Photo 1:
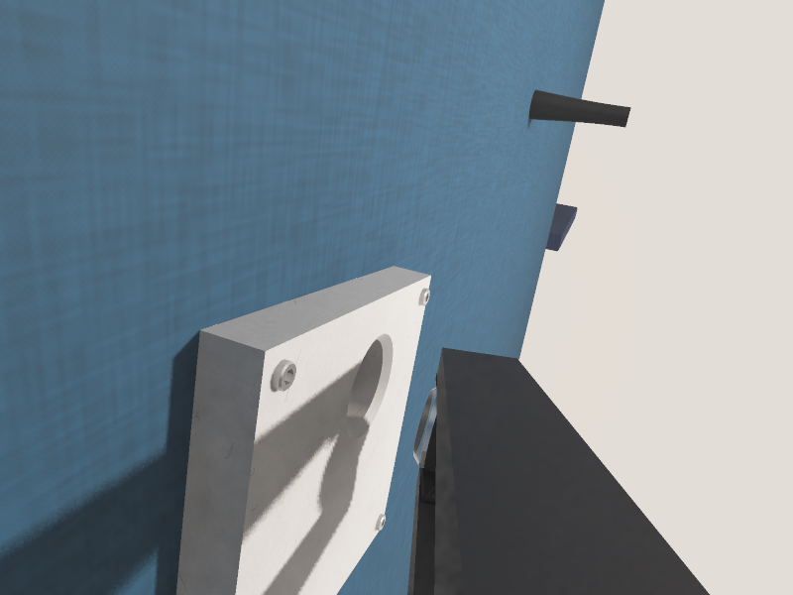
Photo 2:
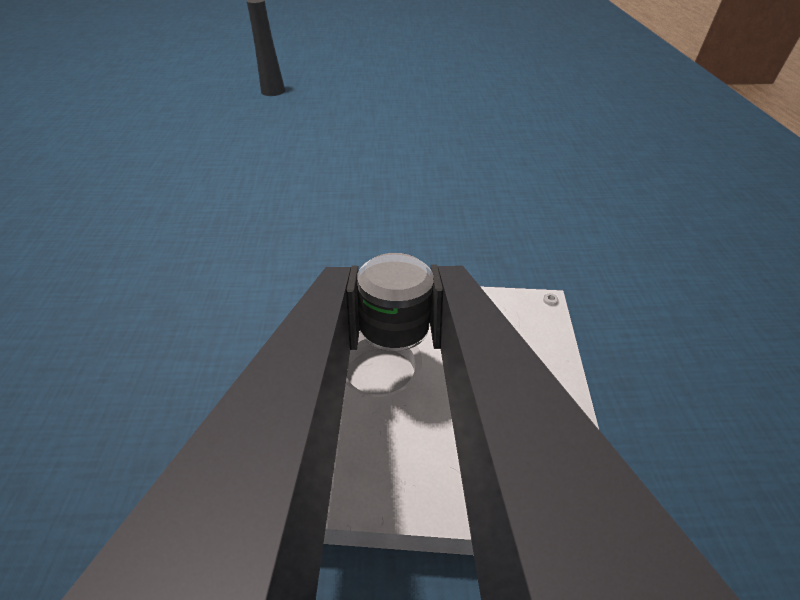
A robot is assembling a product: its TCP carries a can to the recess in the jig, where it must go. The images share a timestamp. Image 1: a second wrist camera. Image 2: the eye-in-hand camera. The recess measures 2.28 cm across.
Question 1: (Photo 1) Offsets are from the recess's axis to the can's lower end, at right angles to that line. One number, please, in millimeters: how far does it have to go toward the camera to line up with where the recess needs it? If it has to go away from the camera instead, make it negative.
+2 mm
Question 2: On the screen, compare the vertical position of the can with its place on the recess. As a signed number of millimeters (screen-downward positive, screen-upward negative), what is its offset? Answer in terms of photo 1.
+4 mm
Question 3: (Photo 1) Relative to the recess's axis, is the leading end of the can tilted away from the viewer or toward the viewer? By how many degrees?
Toward, 6°
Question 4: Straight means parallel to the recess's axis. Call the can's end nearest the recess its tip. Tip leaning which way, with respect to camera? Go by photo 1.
Toward the camera.
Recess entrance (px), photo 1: (371, 386)
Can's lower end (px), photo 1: (423, 422)
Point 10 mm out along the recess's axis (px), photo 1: (409, 398)
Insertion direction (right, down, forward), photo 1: [-0.92, -0.24, 0.31]
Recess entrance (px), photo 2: (379, 359)
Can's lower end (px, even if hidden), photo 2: (393, 330)
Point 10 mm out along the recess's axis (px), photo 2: (378, 339)
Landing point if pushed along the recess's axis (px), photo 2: (394, 360)
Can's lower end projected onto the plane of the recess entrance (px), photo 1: (368, 403)
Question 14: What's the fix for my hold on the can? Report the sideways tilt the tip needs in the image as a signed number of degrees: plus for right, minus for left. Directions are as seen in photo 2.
2°
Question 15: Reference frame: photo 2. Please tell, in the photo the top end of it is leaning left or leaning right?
right
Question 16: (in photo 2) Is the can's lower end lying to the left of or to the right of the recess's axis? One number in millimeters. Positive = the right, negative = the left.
5
